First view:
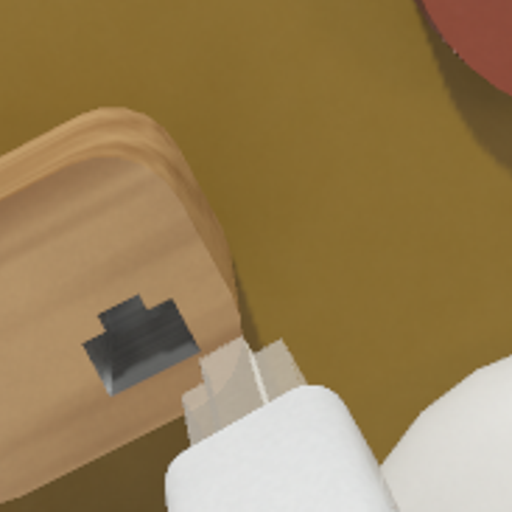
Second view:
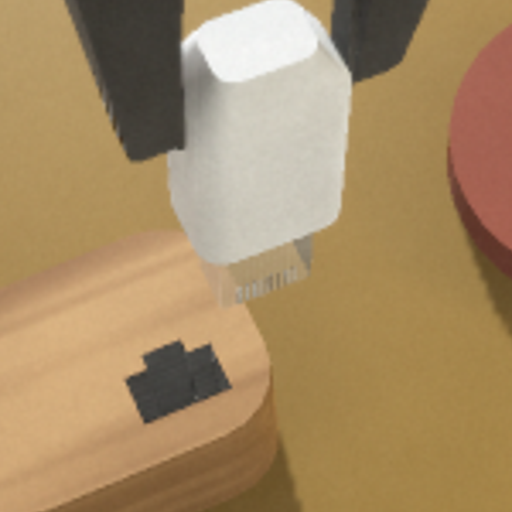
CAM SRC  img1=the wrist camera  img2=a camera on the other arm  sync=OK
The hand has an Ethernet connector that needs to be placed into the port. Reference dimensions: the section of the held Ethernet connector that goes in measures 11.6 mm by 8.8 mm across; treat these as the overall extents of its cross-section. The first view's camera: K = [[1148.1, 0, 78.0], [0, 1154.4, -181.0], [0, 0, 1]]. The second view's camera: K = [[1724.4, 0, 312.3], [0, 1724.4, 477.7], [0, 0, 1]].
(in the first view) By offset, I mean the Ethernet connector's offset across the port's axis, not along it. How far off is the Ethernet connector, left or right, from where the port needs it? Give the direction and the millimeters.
11.3 mm right

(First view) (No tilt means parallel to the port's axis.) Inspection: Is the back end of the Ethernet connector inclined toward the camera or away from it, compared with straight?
The back end is inclined 2° toward the camera.

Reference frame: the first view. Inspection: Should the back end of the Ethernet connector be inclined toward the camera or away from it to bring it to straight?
The back end should be inclined 2° away from the camera.

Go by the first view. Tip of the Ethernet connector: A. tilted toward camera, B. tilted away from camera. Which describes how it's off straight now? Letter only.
B

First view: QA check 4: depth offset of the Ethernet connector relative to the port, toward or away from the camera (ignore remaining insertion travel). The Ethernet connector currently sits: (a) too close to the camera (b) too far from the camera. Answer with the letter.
a

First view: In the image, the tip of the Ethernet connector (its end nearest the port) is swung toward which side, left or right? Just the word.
left
